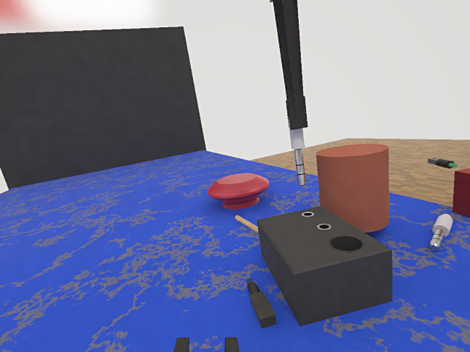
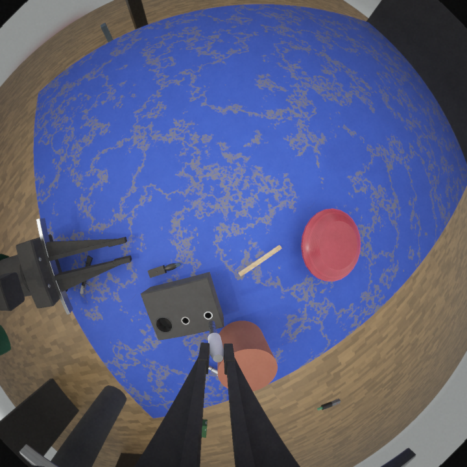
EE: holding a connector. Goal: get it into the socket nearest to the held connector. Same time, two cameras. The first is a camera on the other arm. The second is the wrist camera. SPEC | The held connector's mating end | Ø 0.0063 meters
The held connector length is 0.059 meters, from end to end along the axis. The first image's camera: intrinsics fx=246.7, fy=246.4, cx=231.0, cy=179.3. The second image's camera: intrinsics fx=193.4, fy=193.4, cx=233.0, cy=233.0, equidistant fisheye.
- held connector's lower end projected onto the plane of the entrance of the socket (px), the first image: (304,212)
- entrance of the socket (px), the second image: (208,315)
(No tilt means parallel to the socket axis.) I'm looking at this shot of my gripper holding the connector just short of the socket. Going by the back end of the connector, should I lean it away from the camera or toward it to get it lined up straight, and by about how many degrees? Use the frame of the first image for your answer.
Toward the camera, 6°
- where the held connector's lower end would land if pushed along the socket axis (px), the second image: (212,314)
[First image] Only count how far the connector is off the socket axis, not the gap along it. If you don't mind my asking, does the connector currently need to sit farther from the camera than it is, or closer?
closer
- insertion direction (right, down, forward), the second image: [-0.07, 0.03, 1.00]
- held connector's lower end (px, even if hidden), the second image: (211,323)
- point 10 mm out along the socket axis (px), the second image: (207,319)
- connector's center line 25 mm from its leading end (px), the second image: (213,335)
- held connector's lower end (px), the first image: (302,185)
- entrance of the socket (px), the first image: (307,214)
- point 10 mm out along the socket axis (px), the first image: (306,202)
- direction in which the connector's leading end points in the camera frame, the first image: [0.14, 0.98, 0.14]
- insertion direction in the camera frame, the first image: [0.16, 0.96, 0.23]
